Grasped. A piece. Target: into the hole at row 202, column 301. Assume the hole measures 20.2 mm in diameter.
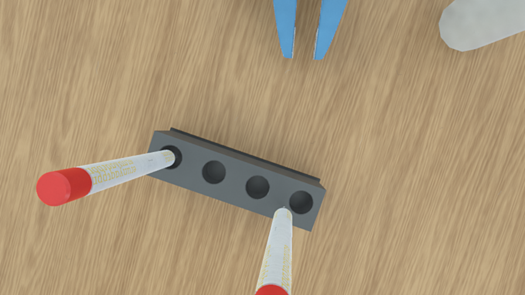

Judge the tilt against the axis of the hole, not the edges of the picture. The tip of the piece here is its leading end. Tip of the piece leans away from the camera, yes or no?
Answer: Yes
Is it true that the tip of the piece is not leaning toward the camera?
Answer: Yes
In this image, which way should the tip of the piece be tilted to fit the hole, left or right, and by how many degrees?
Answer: Left, 5 degrees
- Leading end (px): (284, 207)
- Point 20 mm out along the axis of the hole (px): (304, 209)
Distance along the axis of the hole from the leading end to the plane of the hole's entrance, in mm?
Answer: Can't tell exactly at this size: about 0 to 15 mm. A closer look would settle it.
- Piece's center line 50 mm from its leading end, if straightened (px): (288, 228)
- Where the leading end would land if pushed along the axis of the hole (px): (284, 207)
